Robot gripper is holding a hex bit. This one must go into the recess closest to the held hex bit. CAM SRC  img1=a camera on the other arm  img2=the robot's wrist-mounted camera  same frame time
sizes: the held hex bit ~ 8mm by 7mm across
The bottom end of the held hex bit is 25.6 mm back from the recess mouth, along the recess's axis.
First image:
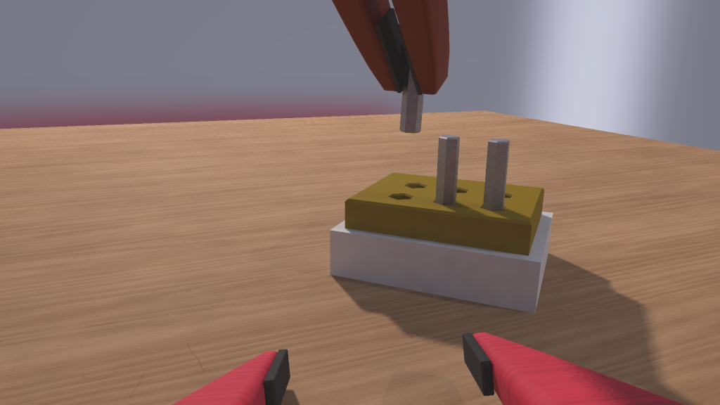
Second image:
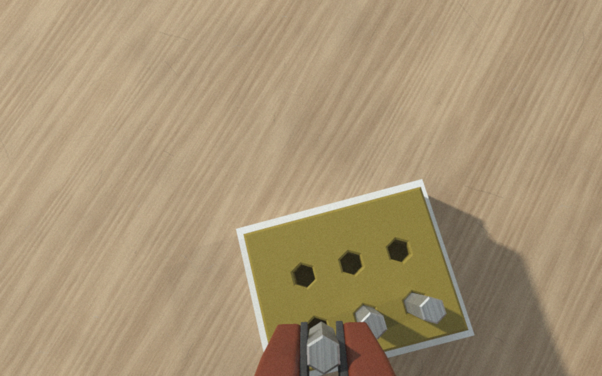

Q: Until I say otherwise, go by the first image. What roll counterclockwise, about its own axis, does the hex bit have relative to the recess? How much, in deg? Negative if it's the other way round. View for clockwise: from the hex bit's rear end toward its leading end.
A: -12.7
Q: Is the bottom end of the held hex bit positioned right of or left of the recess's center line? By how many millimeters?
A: 3 mm right
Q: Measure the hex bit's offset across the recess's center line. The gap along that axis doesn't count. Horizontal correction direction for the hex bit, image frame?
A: left
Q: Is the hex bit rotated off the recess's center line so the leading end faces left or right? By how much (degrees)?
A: 2.3° left
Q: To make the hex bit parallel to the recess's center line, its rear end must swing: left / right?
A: Left
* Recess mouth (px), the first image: [401, 196]
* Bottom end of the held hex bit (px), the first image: [410, 131]
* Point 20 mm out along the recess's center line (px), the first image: [402, 146]
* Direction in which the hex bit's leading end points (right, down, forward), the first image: [-0.05, 0.96, 0.27]
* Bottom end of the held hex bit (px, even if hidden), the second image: [321, 335]
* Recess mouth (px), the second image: [317, 329]
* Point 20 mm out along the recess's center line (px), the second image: [315, 338]
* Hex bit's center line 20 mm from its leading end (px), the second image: [322, 345]
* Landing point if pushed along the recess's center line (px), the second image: [323, 325]
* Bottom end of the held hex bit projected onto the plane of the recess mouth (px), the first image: [407, 196]
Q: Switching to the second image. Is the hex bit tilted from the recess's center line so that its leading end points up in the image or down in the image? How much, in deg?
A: 1.5° down
